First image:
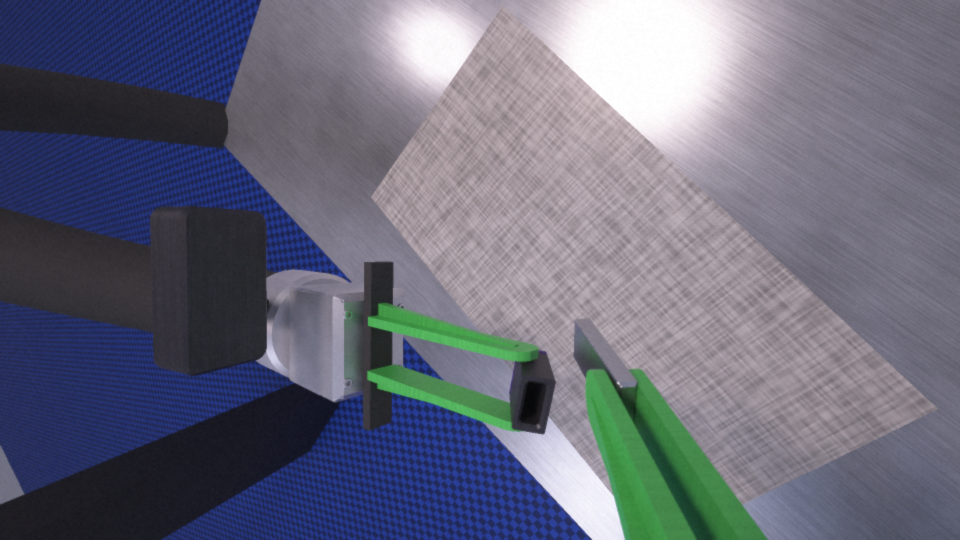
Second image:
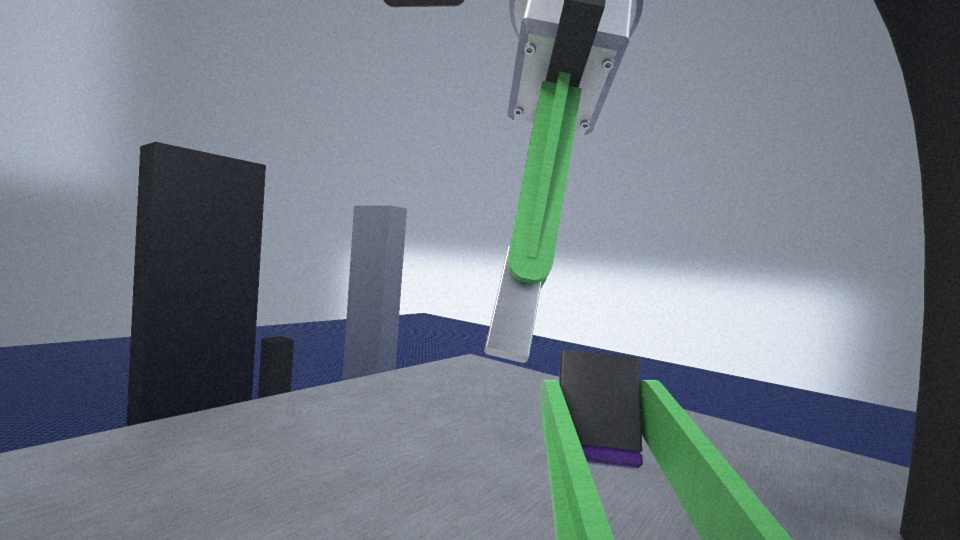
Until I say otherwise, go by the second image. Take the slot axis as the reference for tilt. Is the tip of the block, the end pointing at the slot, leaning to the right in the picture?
No
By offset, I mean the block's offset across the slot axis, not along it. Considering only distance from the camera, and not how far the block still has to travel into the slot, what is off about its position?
It is too far from the camera
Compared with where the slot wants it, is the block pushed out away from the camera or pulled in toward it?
Pushed out
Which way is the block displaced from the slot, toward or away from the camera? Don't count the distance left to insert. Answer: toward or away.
away
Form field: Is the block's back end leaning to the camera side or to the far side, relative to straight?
The back end leans 6° to the far side.
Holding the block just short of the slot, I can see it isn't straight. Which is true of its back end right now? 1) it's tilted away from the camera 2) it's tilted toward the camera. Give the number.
1
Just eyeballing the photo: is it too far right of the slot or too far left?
It's too far left.
